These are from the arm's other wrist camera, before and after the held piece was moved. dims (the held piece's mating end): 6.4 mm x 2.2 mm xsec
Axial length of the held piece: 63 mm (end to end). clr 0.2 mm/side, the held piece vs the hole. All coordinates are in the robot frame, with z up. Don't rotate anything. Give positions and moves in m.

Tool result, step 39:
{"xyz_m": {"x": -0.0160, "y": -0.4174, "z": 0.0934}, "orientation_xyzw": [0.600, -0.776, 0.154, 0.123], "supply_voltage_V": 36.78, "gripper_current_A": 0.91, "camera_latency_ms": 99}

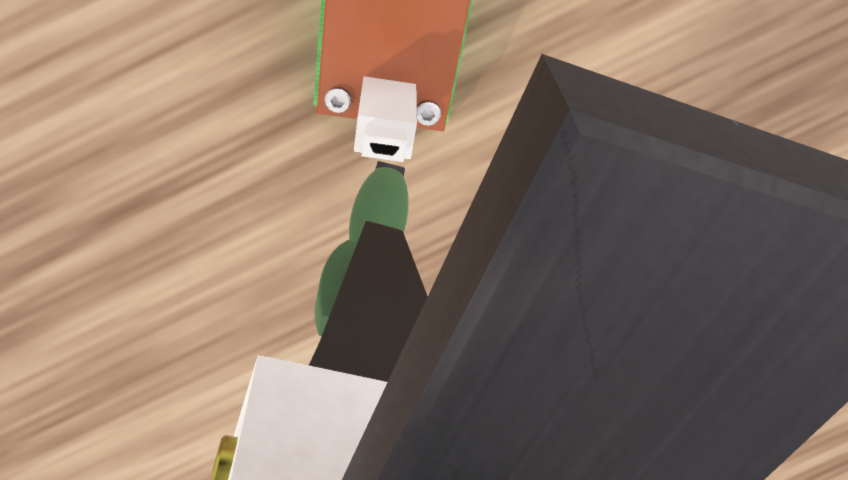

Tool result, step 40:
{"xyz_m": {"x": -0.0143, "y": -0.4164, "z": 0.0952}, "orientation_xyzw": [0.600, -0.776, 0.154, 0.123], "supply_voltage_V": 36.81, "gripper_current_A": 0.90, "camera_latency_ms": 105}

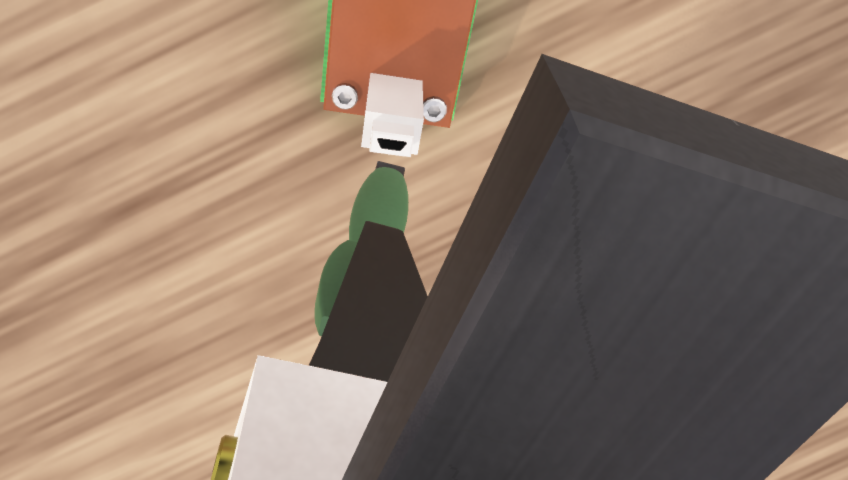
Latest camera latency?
105 ms
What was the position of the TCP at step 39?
{"x": -0.0160, "y": -0.4174, "z": 0.0934}
